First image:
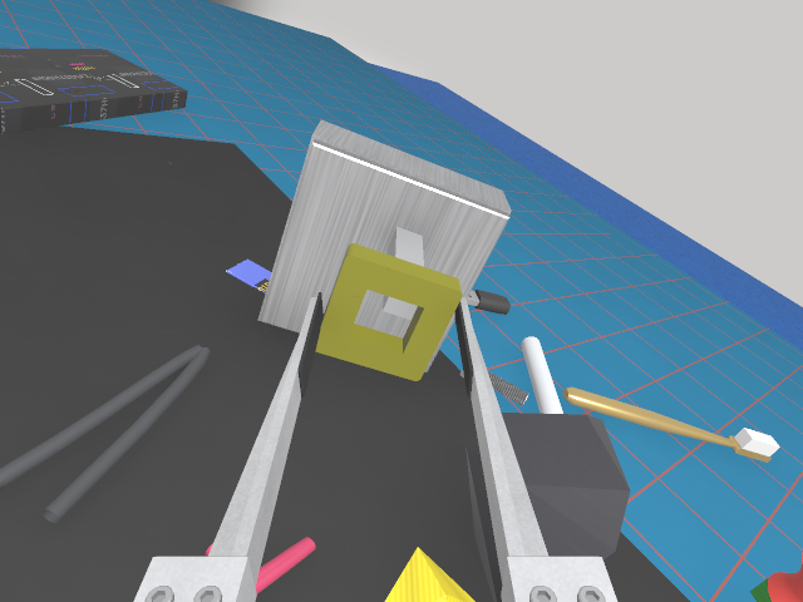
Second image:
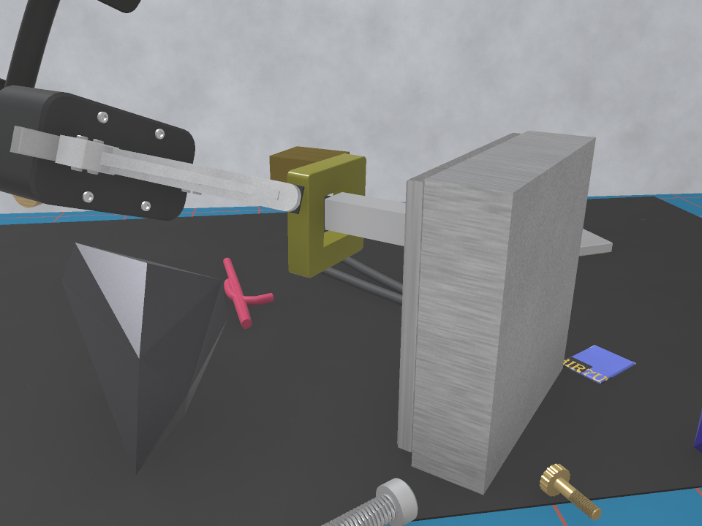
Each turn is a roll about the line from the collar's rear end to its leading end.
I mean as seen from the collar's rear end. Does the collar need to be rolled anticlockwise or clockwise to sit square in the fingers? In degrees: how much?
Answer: Anticlockwise, 21°
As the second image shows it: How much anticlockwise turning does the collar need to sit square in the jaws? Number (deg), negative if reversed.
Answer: -21
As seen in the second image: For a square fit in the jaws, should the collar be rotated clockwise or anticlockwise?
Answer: Clockwise
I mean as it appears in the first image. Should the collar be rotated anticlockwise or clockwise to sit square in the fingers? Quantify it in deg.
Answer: Anticlockwise, 21°
